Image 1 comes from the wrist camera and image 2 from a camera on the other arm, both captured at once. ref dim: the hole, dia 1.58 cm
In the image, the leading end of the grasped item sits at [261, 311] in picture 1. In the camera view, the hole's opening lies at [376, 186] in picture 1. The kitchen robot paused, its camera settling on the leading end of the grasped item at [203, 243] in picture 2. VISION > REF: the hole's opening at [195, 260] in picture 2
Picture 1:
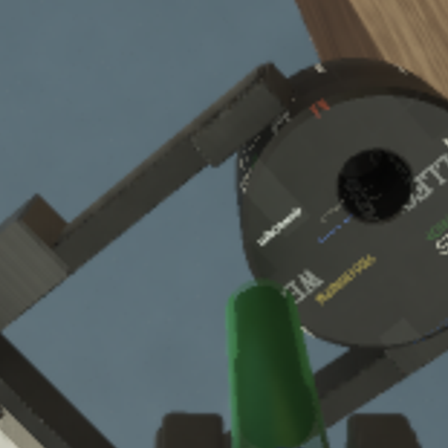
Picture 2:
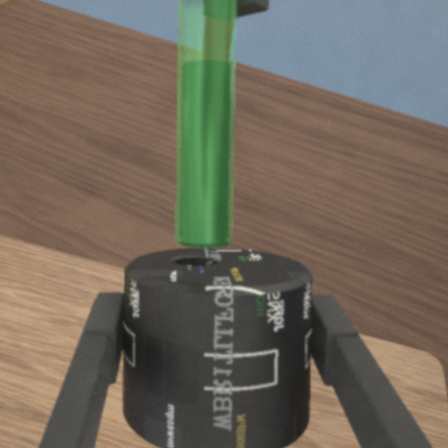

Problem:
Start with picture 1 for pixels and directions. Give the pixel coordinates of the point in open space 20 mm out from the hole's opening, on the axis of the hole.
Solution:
[392, 213]
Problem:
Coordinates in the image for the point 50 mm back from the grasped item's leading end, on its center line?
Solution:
[277, 426]
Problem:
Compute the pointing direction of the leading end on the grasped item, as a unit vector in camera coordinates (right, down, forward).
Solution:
[0.01, -0.23, 0.97]
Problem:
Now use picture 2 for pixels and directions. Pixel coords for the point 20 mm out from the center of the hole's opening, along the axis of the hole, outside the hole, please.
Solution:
[196, 200]
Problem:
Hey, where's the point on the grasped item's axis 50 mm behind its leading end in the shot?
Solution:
[206, 52]
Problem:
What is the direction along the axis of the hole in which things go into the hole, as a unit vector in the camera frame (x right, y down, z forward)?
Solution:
[-0.02, 1.00, 0.00]
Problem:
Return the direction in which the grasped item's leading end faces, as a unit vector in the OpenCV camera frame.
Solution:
[-0.02, 1.00, 0.00]
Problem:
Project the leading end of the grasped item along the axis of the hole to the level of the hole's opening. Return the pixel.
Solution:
[203, 288]
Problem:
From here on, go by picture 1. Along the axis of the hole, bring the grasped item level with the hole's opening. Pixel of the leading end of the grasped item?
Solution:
[258, 290]
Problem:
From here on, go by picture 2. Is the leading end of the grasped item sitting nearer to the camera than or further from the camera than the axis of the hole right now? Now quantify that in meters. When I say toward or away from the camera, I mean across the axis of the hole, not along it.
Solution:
Nearer, 0.034 m
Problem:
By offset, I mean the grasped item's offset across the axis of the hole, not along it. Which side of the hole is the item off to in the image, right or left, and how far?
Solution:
Right, 2 mm
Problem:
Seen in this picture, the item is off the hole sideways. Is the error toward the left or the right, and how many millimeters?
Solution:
Toward the right, 2 mm
